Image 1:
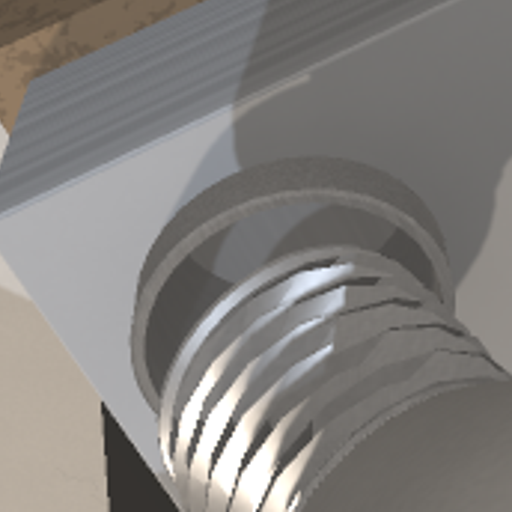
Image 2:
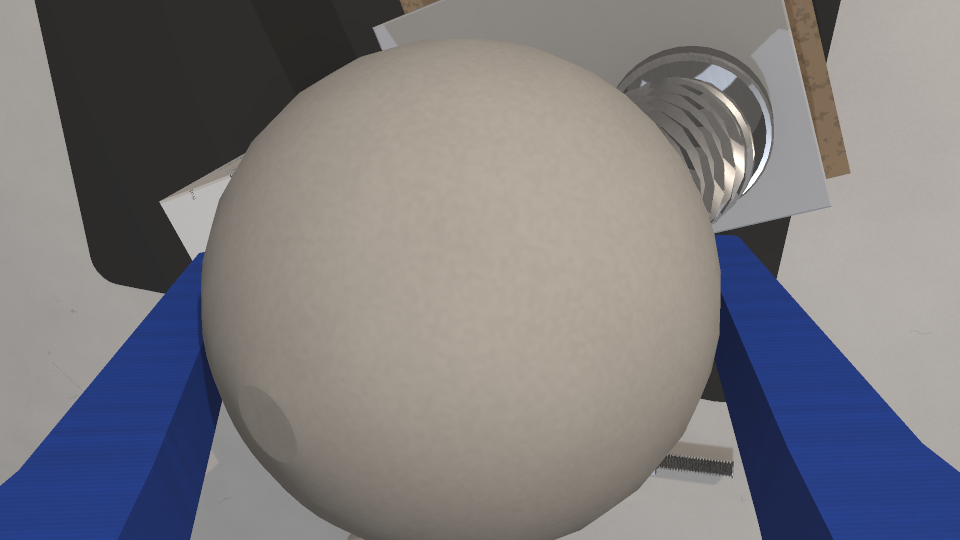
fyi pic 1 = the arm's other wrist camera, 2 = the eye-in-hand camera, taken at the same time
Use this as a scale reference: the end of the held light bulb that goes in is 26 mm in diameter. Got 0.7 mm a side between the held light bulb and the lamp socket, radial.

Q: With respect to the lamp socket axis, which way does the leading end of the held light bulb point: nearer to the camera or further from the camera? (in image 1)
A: Further

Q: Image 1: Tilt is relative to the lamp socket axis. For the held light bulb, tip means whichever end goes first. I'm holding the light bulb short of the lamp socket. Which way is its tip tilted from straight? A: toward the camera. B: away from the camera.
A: B
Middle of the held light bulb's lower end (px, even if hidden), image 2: (684, 149)
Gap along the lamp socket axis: 0.006 m
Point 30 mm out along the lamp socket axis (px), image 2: (669, 199)

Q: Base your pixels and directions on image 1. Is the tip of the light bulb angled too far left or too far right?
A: Too far left

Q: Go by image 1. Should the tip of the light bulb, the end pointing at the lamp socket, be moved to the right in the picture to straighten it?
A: Yes
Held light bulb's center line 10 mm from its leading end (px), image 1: (341, 432)
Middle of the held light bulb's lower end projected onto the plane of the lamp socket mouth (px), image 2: (686, 139)
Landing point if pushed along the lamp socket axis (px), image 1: (294, 331)
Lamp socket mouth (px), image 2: (684, 138)
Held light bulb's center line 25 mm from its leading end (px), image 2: (610, 197)
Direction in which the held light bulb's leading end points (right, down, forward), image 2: [0.61, -0.39, 0.68]
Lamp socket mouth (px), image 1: (298, 330)
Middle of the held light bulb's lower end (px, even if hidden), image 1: (295, 371)

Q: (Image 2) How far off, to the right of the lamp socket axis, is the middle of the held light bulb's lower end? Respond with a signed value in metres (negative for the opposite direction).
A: 0.000
